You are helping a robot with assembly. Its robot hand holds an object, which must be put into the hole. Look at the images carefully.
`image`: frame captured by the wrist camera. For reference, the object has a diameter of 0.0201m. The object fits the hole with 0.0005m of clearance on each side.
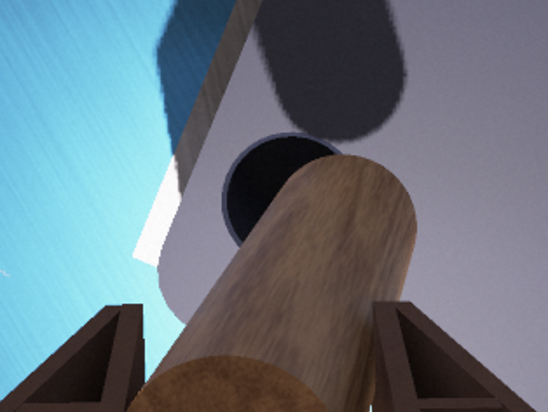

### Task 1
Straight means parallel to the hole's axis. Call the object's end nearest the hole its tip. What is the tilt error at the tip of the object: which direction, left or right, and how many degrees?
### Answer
Right, 6°

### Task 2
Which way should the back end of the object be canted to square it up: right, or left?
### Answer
It should be canted right.

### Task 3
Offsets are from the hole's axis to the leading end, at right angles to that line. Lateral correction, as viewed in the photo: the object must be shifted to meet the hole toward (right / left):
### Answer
Left

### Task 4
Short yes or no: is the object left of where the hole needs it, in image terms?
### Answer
No

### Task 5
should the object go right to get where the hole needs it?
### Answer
no

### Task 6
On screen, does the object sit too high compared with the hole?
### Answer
Yes

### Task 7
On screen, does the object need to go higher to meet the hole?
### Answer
No
